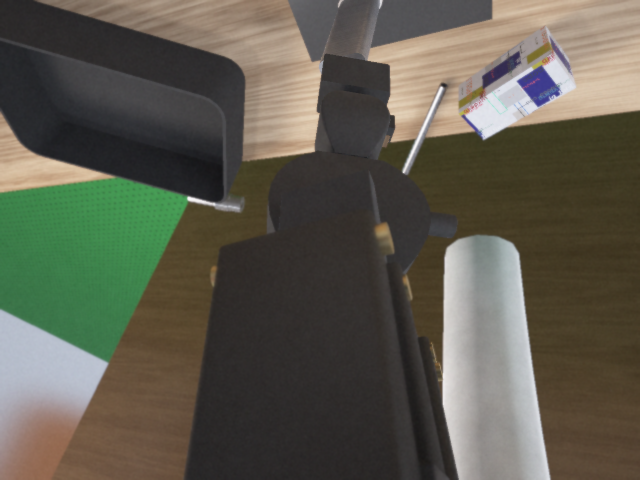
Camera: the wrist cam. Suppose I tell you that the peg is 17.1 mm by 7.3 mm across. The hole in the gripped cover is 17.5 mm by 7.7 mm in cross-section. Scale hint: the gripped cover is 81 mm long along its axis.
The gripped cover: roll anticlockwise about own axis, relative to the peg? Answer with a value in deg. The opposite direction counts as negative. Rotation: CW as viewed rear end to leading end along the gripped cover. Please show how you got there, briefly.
Across its leading end, its midline runs from (322, 69) to (385, 80)
Matched to the peg, that would run from (323, 83) to (386, 66)
So it's rolled about 28° clockwise
So: -28
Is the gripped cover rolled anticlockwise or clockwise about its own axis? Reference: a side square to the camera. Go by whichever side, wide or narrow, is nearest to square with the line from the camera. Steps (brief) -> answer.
Across its leading end, its midline runs from (322, 69) to (385, 80)
Square to the camera, that would run from (321, 73) to (386, 75)
So it's rolled about 9° clockwise
So: Clockwise
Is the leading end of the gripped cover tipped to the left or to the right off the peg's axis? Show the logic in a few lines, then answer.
Leading end at (353, 74)
30 mm back along its center line: (350, 135)
If it were straight, that would be at (339, 133)
The difference has a component of 11.2 px to the right
At about 3.36 px/mm, that's 11.2 / 3.36 = 3.3 mm
Its rear end leans asin(3.3 / 30) = 6° that way, so its leading end points to the left
So: Left
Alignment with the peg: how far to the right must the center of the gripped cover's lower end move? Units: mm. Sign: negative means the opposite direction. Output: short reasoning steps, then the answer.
Leading end at (353, 74), peg at (342, 66)
Gap along the axis ≈ 6.7 mm
Pushed straight on, it lands at (356, 63)
Its miss has a component of 13.3 px to the right
Scale that way ≈ 2.86 px/mm
Offset = 13.3 / 2.86 = 4.7 mm
So: -4.7
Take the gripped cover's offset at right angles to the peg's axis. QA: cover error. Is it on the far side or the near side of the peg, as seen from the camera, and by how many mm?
Near side, 2.4 mm
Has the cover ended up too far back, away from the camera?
No
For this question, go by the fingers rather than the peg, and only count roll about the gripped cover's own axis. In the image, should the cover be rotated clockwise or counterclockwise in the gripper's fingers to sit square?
counterclockwise
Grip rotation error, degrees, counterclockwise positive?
-28°
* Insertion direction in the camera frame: [0.19, -0.81, 0.55]
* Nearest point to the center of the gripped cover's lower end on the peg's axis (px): (339, 77)
